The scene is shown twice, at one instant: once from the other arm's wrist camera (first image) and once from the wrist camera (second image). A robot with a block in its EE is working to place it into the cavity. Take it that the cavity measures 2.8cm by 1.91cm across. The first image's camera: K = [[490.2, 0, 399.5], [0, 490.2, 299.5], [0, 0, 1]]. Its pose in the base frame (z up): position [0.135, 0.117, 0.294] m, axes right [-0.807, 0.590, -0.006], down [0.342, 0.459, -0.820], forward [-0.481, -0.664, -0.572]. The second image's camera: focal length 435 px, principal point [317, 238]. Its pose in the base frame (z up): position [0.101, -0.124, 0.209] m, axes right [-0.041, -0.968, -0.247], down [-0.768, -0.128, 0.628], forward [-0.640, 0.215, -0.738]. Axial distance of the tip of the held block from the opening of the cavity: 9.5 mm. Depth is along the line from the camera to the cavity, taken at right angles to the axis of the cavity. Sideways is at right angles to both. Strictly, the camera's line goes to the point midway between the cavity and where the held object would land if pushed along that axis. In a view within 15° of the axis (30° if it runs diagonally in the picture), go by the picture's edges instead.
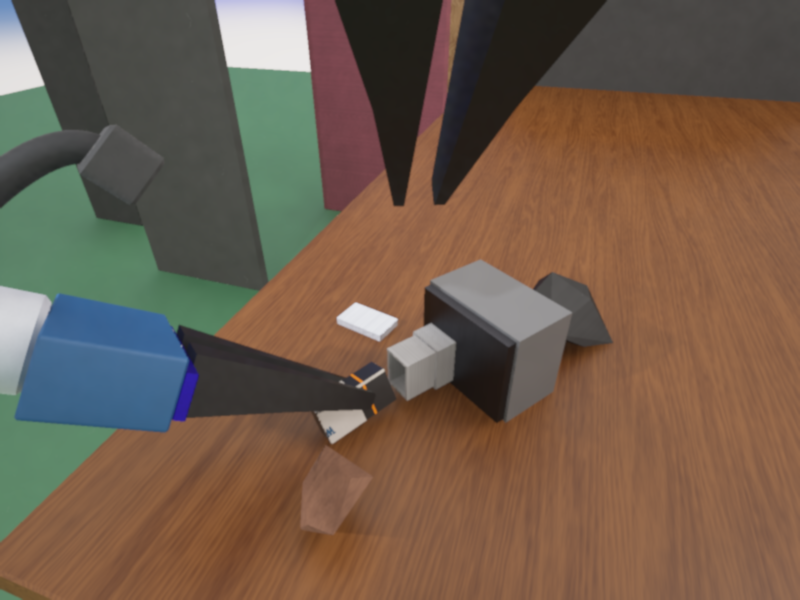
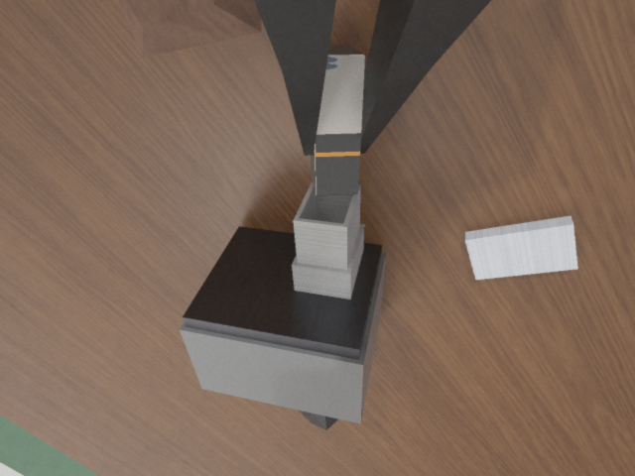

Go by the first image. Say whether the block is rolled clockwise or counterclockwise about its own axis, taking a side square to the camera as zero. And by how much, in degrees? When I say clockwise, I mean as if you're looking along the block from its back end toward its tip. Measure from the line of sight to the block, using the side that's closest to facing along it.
clockwise, 32°
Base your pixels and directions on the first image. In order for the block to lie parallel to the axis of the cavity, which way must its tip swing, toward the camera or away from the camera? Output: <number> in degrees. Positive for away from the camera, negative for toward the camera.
7
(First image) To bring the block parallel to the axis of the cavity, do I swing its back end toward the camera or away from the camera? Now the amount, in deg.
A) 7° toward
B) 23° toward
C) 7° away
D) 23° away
A
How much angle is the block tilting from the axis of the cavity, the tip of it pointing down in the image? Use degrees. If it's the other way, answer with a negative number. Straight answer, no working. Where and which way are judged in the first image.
-6
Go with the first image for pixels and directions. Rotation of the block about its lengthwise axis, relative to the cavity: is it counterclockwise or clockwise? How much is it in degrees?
counterclockwise, 20°
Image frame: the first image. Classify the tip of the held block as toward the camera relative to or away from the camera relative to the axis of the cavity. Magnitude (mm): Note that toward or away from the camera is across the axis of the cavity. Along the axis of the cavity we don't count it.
away, 2.1 mm
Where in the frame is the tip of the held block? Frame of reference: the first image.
[384, 380]
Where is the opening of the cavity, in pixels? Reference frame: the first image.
[397, 374]
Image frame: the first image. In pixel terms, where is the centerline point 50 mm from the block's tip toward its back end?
[322, 421]
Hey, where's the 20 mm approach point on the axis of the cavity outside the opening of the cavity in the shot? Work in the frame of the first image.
[373, 387]
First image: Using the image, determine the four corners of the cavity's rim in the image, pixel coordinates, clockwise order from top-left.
[388, 352], [405, 367], [405, 397], [389, 381]
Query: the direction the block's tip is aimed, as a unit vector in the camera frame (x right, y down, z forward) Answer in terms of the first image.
[0.79, -0.47, 0.38]
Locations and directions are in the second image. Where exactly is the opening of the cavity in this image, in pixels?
[328, 201]
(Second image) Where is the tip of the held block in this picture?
[333, 182]
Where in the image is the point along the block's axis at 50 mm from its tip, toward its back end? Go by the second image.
[335, 56]
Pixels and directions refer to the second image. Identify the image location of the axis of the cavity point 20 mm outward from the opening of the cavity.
[327, 161]
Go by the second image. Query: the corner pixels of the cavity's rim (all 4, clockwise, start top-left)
[315, 182], [356, 186], [343, 223], [298, 218]
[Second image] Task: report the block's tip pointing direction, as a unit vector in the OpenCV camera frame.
[0.00, 0.86, 0.51]
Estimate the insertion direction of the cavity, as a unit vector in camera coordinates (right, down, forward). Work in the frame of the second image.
[0.04, 0.77, 0.64]
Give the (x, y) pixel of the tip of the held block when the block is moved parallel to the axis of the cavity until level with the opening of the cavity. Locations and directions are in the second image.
[333, 200]
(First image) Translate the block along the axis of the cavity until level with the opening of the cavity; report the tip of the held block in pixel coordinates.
[395, 374]
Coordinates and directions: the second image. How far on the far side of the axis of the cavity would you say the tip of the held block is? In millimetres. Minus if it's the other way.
0.6
